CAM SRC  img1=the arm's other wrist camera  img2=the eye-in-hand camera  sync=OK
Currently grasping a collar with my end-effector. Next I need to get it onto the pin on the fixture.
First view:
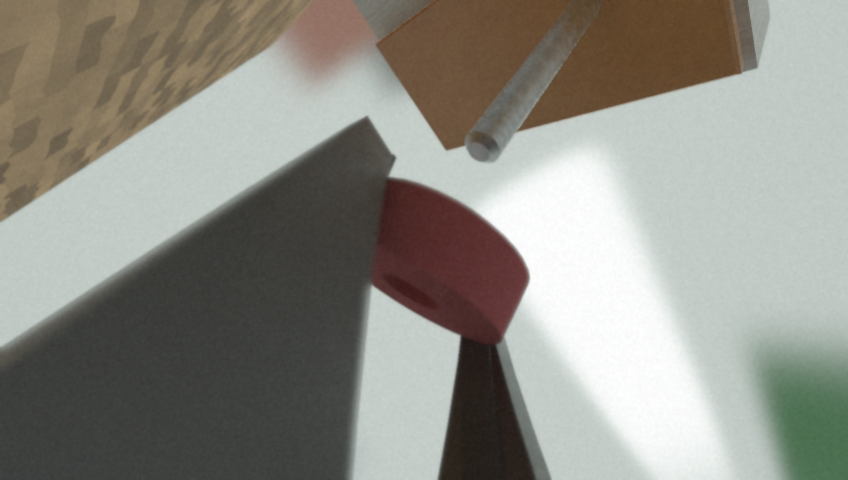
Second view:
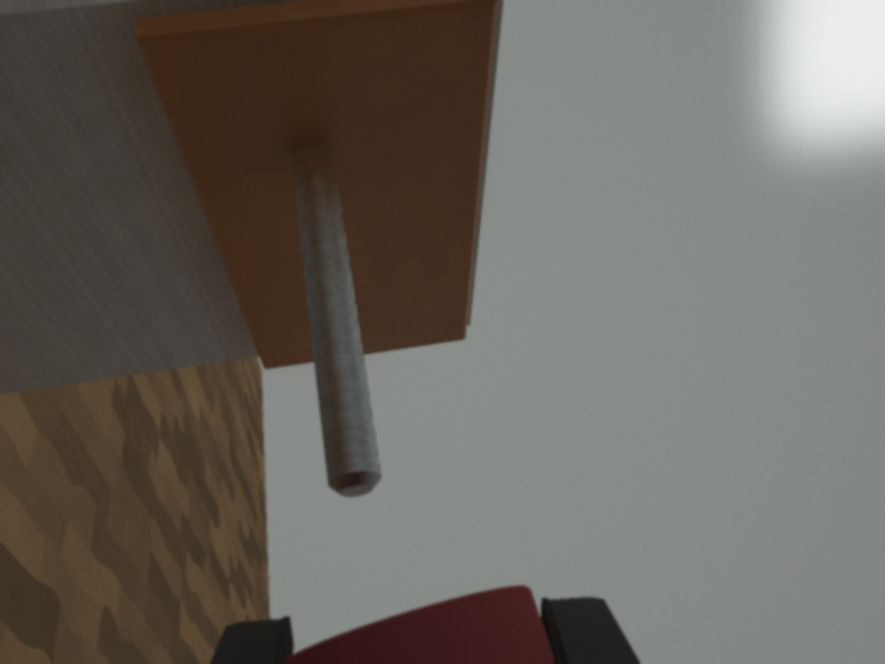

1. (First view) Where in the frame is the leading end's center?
(441, 239)

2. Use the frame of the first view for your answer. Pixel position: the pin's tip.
(478, 152)

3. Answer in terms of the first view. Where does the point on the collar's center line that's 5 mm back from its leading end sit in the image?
(425, 267)

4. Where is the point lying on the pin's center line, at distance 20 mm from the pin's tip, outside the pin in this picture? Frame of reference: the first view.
(413, 240)

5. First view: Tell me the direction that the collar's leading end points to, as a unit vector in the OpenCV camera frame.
[0.50, -0.80, 0.33]

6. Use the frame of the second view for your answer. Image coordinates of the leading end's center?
(408, 625)

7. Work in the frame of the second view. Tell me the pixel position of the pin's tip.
(356, 491)

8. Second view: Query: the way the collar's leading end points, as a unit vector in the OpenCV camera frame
[-0.28, -0.87, 0.41]

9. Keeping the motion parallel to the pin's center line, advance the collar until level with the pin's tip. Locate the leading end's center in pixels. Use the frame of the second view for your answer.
(387, 485)

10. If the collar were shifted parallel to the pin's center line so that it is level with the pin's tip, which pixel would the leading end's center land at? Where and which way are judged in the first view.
(489, 170)

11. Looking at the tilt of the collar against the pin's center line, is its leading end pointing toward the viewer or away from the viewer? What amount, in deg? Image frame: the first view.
toward, 7°

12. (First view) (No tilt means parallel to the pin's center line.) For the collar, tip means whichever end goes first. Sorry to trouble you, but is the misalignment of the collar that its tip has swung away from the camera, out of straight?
No

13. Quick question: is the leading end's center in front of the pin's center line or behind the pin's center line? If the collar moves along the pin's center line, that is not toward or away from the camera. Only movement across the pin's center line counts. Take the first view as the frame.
behind

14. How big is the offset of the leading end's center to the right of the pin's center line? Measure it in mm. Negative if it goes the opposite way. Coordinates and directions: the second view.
3.8
